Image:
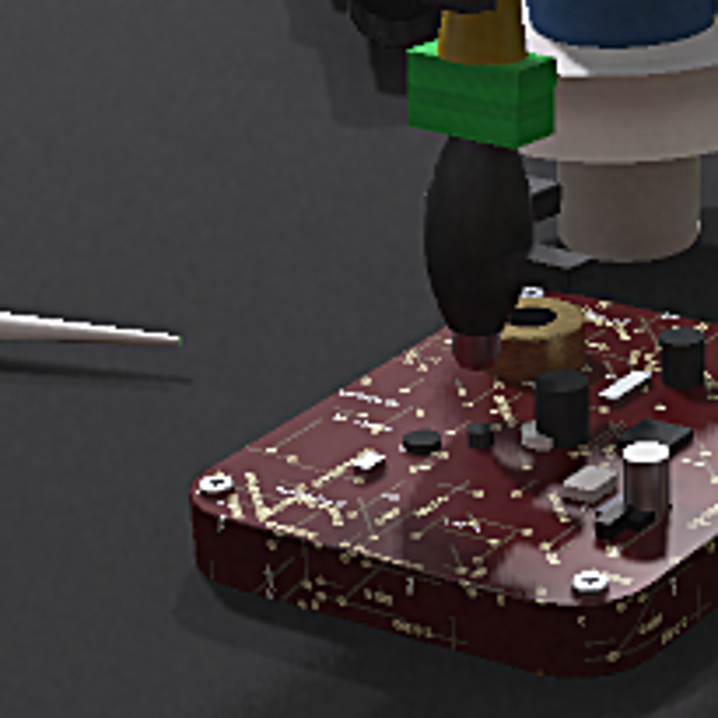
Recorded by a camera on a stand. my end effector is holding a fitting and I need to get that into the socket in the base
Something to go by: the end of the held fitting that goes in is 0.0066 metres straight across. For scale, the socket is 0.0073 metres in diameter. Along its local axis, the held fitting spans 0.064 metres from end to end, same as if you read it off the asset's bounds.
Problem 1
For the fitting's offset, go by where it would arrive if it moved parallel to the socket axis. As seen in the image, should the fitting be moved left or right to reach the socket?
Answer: Right

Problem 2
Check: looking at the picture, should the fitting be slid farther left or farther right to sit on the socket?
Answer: Farther right

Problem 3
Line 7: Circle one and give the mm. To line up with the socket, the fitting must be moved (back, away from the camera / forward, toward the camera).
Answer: Back, away from the camera, 16.3 mm

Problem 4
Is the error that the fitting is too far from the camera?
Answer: No

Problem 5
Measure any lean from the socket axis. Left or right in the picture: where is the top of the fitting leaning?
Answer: Right

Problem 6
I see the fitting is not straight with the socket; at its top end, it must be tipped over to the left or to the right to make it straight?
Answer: It must be tipped to the left.

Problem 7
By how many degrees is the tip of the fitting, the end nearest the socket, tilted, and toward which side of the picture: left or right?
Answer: 4° to the left

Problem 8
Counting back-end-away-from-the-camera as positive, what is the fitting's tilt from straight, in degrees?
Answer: 4 degrees

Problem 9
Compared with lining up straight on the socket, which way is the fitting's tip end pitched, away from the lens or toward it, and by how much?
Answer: Toward the lens, 4°
